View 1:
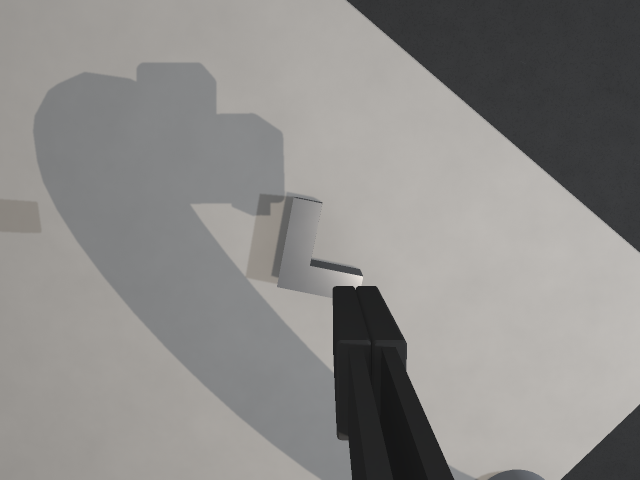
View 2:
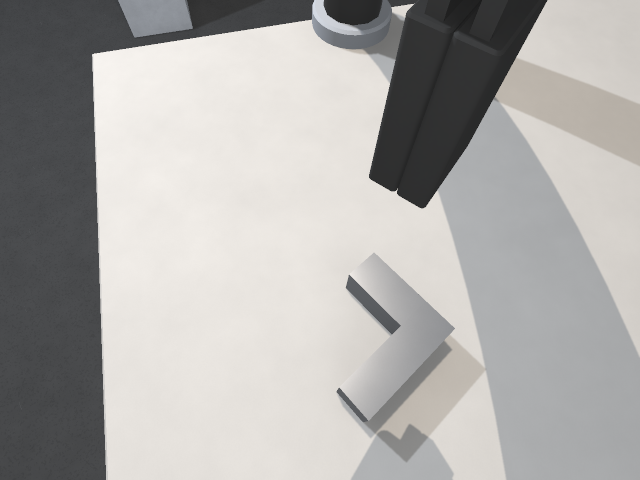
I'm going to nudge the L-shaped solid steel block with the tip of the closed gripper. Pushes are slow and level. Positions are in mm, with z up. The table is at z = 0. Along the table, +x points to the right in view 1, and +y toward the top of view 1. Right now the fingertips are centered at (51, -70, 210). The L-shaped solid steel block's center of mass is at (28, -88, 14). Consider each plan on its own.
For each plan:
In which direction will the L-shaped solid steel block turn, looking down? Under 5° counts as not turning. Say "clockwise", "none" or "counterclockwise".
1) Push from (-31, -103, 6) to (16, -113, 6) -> counterclockwise
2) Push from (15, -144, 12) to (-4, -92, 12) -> clockwise
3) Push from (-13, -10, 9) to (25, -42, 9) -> clockwise
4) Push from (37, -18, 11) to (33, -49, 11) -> none
